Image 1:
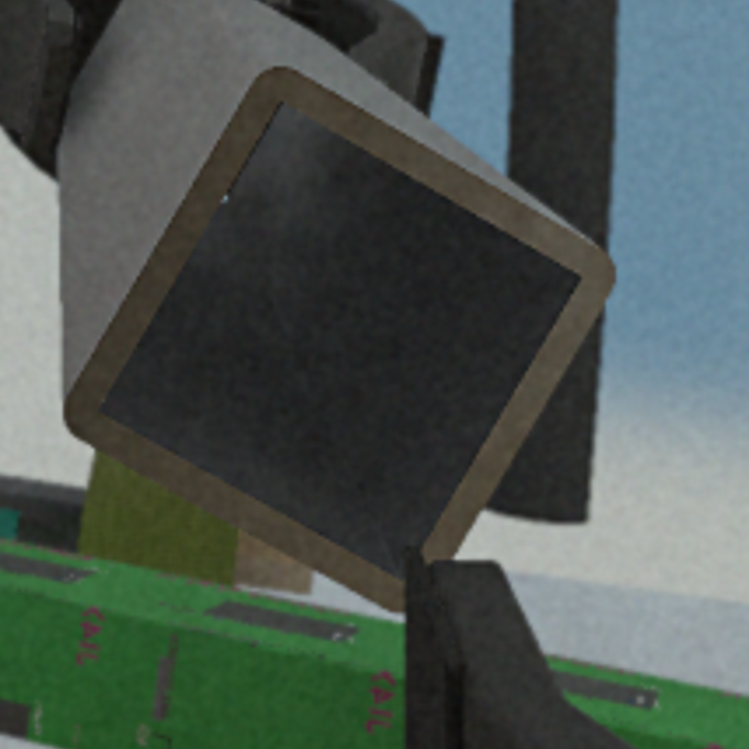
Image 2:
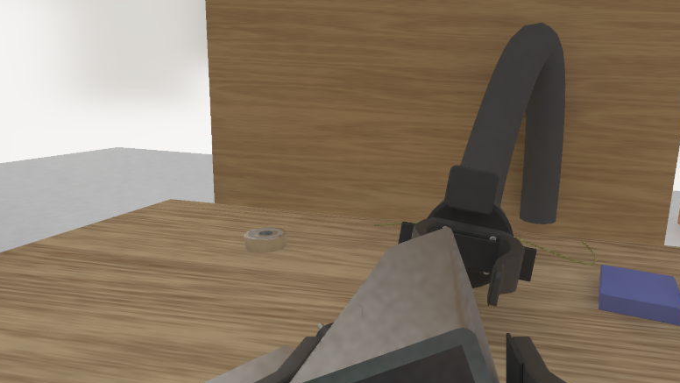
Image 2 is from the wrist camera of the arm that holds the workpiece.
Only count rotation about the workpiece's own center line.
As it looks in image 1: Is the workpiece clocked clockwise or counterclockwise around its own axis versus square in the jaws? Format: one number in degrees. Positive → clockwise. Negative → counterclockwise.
19
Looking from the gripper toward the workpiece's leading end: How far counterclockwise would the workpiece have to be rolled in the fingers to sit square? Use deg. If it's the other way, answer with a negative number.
-19
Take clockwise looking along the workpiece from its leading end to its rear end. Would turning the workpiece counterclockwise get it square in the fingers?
yes
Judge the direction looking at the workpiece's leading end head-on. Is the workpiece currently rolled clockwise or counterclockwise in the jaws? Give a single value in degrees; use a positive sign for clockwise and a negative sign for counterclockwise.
19
